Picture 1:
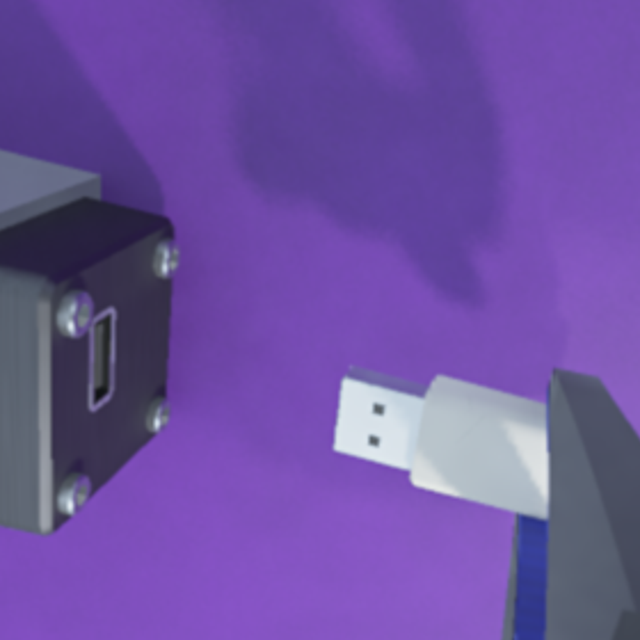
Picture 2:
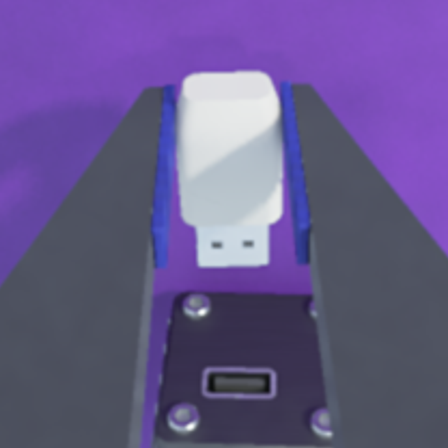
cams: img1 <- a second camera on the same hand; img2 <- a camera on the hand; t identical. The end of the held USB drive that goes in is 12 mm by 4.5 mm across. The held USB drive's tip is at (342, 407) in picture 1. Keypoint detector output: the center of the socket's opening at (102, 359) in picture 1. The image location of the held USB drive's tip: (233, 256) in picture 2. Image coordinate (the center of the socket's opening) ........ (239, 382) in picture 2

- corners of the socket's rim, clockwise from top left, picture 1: (93, 323), (112, 311), (110, 393), (92, 407)
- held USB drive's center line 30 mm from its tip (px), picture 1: (544, 462)
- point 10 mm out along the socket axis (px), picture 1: (173, 376)
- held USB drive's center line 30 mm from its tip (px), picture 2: (228, 128)
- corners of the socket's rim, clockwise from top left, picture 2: (207, 370), (271, 372), (271, 395), (205, 393)
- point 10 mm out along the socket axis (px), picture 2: (238, 350)
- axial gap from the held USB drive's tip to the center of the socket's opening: 34 mm
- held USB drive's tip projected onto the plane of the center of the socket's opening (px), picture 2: (237, 374)
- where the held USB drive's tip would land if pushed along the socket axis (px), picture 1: (108, 351)
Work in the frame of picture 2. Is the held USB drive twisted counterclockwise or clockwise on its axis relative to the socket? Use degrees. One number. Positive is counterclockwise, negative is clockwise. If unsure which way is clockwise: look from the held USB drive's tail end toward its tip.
4.4
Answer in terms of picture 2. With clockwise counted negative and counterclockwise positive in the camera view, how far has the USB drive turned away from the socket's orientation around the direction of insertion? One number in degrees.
+4.4°
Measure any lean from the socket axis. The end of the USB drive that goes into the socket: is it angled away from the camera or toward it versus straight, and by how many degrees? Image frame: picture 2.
Away from the camera, 3.5°
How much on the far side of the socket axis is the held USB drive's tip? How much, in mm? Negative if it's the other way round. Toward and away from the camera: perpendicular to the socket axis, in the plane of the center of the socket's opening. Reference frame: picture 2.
2
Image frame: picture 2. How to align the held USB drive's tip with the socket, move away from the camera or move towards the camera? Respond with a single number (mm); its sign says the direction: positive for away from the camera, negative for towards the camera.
-2
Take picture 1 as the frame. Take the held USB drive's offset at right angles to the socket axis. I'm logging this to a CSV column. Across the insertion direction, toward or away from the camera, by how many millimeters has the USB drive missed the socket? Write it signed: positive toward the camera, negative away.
-1
